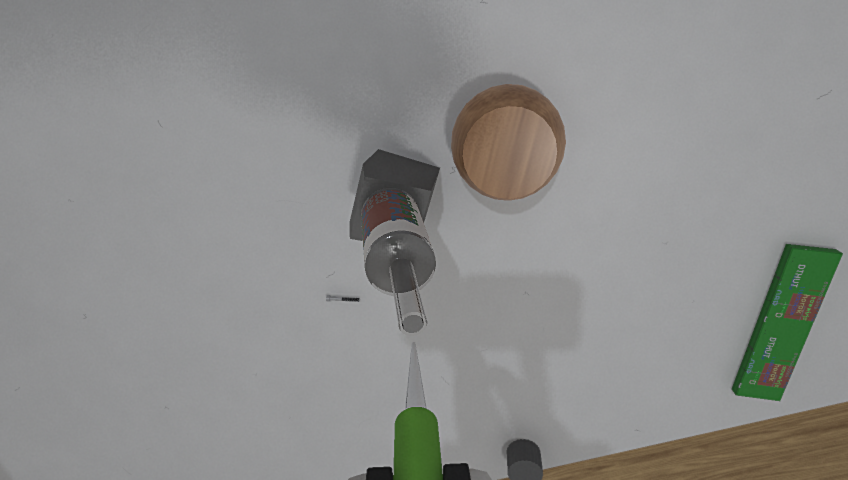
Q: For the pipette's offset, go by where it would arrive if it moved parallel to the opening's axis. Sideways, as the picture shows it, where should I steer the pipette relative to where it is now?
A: Further right

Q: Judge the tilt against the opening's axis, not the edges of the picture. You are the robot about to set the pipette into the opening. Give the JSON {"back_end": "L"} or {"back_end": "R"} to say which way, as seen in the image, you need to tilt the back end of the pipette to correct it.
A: {"back_end": "R"}

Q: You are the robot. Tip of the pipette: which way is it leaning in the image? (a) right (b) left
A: a

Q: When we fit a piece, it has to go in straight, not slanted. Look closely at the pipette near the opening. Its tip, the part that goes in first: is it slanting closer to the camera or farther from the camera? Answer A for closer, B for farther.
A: B

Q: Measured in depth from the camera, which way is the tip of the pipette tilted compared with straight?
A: Away from the camera

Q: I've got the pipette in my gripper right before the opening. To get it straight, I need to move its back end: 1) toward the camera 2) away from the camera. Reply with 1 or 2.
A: 2
